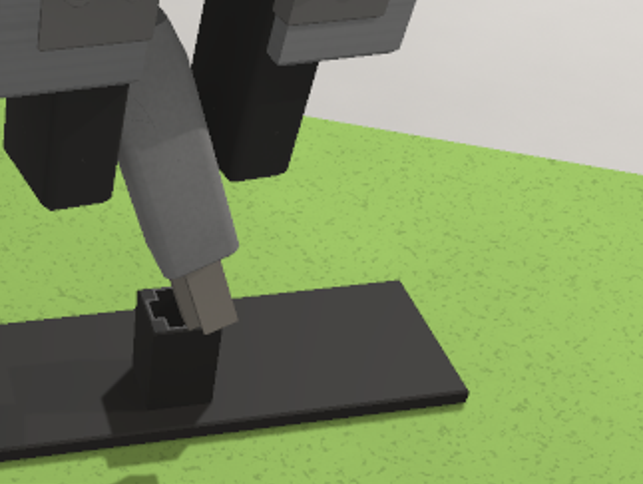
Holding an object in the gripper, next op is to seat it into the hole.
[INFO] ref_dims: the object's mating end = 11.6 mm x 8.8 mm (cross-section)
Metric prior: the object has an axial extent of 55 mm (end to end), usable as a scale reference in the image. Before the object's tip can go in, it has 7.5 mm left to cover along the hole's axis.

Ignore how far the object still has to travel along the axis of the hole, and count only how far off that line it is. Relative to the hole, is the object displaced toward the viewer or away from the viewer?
Toward the viewer
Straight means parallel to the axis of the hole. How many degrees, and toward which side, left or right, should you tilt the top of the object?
20 degrees, right
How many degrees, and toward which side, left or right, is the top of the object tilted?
20 degrees, left
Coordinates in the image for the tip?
(212, 313)
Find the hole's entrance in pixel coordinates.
(179, 307)
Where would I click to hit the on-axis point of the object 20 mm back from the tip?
(184, 221)
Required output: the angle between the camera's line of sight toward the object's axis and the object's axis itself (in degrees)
55
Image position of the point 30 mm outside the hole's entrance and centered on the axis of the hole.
(193, 169)
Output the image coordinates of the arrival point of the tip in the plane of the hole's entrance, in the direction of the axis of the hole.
(208, 344)
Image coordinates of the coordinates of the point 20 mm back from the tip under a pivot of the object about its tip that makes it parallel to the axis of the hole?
(225, 219)
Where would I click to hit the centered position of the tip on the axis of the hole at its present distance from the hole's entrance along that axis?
(182, 275)
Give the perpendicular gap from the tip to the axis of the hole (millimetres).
13
